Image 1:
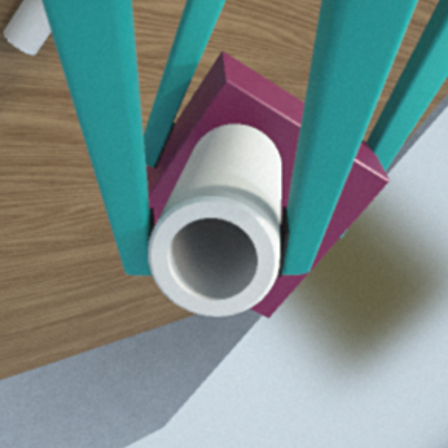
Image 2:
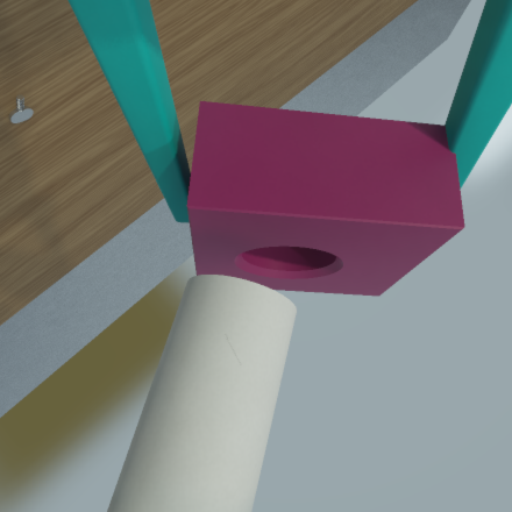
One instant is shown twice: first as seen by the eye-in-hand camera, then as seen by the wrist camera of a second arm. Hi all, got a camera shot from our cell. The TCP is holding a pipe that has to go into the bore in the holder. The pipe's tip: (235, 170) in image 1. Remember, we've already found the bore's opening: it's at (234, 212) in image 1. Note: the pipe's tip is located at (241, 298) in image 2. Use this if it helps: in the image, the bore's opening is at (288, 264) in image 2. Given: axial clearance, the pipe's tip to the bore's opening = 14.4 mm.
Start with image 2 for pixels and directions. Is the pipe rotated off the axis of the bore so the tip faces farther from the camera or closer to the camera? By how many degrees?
farther, 5 deg
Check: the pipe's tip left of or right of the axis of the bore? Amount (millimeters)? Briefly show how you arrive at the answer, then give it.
Tip at (241, 298), bore at (288, 264)
Gap along the axis ≈ 14.4 mm
Pushed straight in, it lands at (245, 238)
Its miss has a component of 44.0 px left
Scale that way ≈ 3.9 px/mm
Offset = 44.0 / 3.9 = 11.3 mm
Answer: left, 11.3 mm
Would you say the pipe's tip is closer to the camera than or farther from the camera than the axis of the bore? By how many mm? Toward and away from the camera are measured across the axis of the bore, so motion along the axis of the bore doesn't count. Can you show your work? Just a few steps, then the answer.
Image 2: tip at (241, 298), bore at (288, 264)
Image 1: tip at (235, 170), bore at (234, 212)
Let g be the gap along the axis, d the offset away from image 2's camera, and s the offset to the right in image 2
s ≈ -11.3 mm
In image 2 it looks 8.1 mm out along the axis: 0.96 g + 0.29 d + 0.01 s = 8.1
In image 1 it looks 1.6 mm across the axis (right is positive): -0.57 d + 0.82 s = 1.6
Solving: g = 14.3 mm, d = -19.1 mm
Answer: closer, 19.1 mm
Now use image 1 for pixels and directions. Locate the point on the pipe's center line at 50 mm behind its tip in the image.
(218, 237)
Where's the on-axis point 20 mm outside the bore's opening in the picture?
(237, 247)
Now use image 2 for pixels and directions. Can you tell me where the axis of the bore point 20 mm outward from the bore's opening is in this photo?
(286, 339)
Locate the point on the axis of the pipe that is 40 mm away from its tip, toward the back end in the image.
(184, 499)
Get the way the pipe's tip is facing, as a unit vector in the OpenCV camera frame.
[0.22, -0.84, 0.50]
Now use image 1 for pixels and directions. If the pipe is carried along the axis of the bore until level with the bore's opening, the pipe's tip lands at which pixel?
(232, 148)
